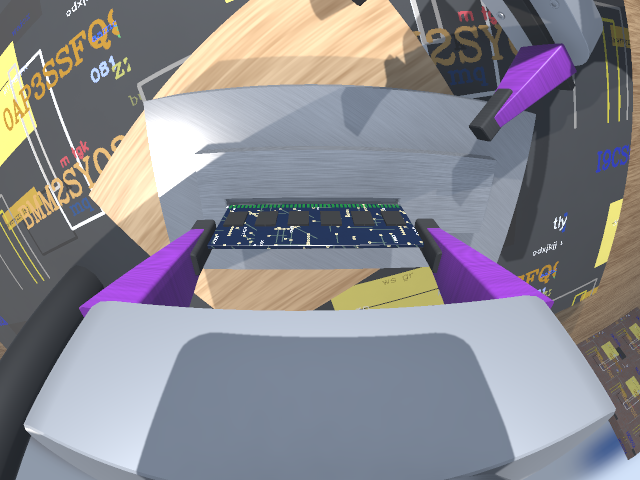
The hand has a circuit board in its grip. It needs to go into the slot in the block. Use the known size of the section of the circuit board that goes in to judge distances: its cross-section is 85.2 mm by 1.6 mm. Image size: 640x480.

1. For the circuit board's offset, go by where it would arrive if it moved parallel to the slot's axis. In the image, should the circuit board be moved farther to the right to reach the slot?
No
